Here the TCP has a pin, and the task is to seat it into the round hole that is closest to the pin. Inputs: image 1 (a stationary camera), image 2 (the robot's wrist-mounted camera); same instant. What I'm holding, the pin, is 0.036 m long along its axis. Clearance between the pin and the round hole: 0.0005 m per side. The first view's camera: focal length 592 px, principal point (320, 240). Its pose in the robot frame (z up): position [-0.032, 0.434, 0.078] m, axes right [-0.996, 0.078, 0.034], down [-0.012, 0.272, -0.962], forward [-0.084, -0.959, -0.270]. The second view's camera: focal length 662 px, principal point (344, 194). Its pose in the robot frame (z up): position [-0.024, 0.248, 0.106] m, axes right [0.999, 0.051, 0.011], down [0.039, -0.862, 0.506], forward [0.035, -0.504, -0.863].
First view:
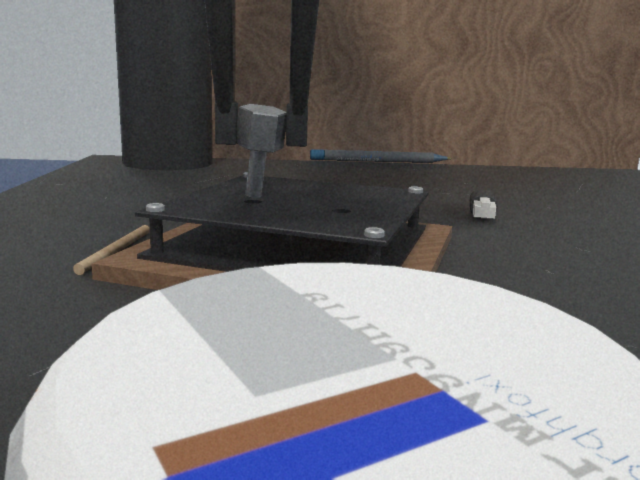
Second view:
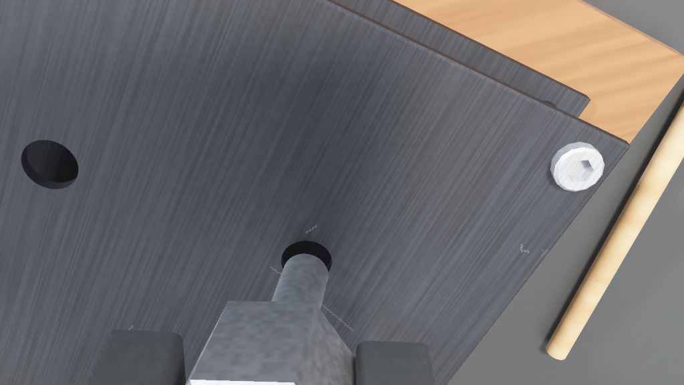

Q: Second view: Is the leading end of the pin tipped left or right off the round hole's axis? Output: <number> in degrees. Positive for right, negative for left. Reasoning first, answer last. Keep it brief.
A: Leading end at (305, 274)
20 mm back along its center line: (280, 356)
If it were straight, that would be at (299, 374)
The difference has a component of 20.1 px left
At about 8.34 px/mm, that's 20.1 / 8.34 = 2.4 mm
Its back end leans asin(2.4 / 20) = 7° that way, so its leading end points right
Final answer: 7
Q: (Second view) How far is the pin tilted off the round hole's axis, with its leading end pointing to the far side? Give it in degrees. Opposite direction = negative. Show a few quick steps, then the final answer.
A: Leading end at (305, 274)
20 mm back along its center line: (280, 356)
If it were straight, that would be at (299, 374)
The difference has a component of 15.4 px to the near side
At about 6.09 px/mm, that's 15.4 / 6.09 = 2.5 mm
Its back end leans asin(2.5 / 20) = 7° that way, so its leading end points to the far side
Final answer: 7
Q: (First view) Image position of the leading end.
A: (253, 194)
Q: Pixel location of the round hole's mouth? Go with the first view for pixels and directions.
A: (253, 201)
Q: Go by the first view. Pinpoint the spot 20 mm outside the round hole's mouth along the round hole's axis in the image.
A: (253, 153)
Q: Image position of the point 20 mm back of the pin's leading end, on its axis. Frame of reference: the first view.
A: (259, 148)
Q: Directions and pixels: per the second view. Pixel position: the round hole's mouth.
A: (306, 261)
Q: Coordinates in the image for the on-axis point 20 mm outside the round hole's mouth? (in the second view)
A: (300, 357)
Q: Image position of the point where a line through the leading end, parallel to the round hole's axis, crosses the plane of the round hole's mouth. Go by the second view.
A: (306, 262)
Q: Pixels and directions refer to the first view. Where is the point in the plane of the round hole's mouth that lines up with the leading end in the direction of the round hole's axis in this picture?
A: (253, 201)
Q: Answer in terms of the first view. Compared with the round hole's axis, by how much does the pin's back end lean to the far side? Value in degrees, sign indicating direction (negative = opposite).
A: -8
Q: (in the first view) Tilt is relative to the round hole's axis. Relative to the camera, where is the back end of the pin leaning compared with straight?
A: Toward the camera
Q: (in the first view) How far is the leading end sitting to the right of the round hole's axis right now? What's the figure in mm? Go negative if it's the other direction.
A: 0.0
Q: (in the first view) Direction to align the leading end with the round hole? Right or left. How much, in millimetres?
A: 0.0 mm
